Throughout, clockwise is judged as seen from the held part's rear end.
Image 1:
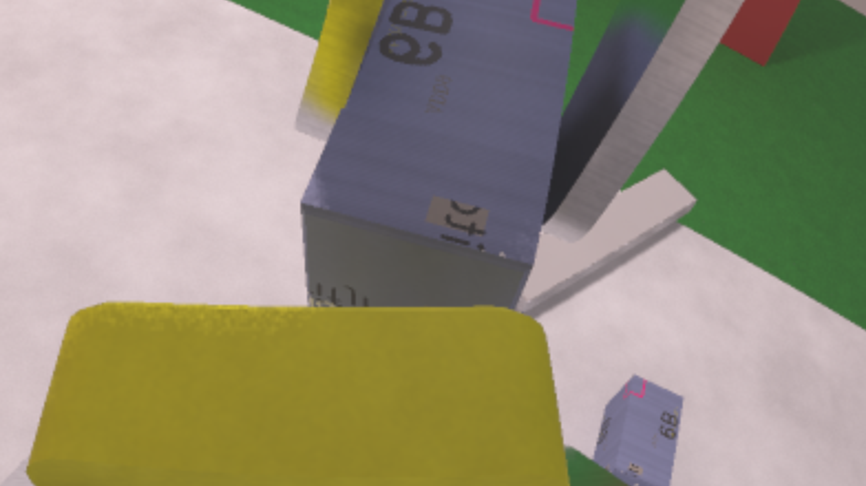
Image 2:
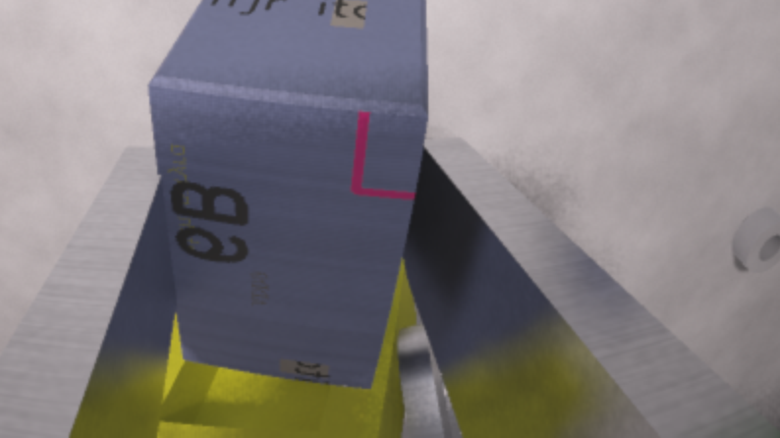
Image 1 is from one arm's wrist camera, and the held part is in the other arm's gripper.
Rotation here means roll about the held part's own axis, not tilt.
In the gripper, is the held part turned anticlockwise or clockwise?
Clockwise
